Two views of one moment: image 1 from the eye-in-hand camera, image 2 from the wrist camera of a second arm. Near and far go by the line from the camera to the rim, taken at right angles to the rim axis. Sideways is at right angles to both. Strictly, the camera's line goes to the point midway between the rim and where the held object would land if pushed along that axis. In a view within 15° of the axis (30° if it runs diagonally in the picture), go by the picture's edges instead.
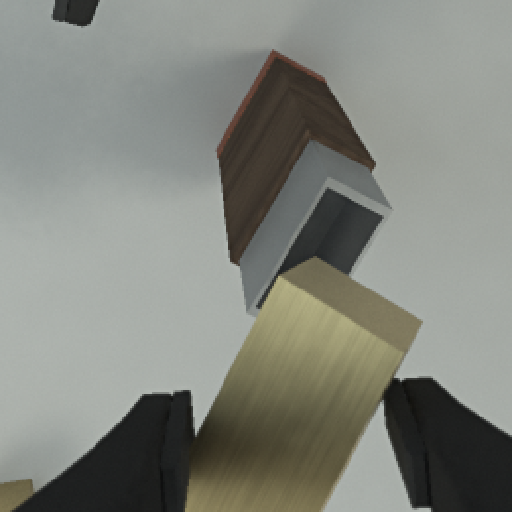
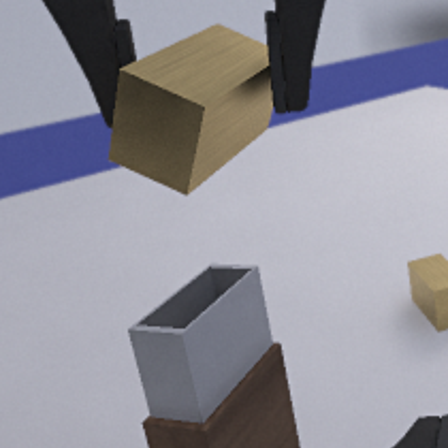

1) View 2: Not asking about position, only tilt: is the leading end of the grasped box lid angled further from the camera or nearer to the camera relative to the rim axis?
Further

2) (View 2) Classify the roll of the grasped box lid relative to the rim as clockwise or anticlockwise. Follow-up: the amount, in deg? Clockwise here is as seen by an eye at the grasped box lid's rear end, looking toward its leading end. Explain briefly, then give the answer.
Across its leading end, its midline runs from (159, 128) to (231, 160)
Matched to the rim, that would run from (161, 127) to (229, 161)
So it's rolled about 3° anticlockwise
=> 3° anticlockwise

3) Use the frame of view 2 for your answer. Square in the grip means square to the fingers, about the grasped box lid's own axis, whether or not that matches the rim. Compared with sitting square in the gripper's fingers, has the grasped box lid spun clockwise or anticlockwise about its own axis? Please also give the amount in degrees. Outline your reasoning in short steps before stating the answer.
Across its leading end, its midline runs from (159, 128) to (231, 160)
Square in the fingers, that would run from (152, 139) to (236, 148)
So it's rolled about 33° clockwise
=> 33° clockwise

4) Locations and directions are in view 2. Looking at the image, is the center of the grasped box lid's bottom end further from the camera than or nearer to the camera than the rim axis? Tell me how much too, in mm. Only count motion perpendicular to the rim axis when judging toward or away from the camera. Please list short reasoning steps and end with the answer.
View 2: leading end at (195, 144), rim at (197, 295)
View 1: leading end at (315, 389), rim at (319, 262)
Let g be the gap along the axis, d the offset away from view 2's camera, and s the offset to the right in view 2
s ≈ 5.9 mm
In view 2 it looks 30.6 mm out along the axis: 0.9 g + 0.43 d - 0.01 s = 30.6
In view 1 it looks 16.2 mm out along the axis: 0.45 g + 0.88 d - 0.12 s = 16.2
Solving: g = 32.9 mm, d = 2.4 mm
=> 2.4 mm further

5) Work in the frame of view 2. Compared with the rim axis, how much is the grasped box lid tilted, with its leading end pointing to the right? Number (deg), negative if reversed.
-18

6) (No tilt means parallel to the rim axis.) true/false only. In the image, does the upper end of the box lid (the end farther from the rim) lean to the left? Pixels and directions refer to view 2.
false
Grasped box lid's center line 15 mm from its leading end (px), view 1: (287, 420)
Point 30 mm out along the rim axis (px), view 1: (350, 356)
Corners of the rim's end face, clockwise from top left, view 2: (127, 329), (211, 263), (258, 265), (181, 334)
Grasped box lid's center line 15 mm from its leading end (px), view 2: (207, 82)
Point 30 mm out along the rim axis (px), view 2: (168, 165)
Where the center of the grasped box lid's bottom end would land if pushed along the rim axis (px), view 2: (224, 283)
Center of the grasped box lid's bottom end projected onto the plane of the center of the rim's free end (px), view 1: (288, 281)

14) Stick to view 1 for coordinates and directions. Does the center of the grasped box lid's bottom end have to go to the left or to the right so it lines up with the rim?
Right

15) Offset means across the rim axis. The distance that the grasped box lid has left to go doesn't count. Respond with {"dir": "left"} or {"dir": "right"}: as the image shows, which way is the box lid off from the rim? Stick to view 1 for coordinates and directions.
{"dir": "left"}
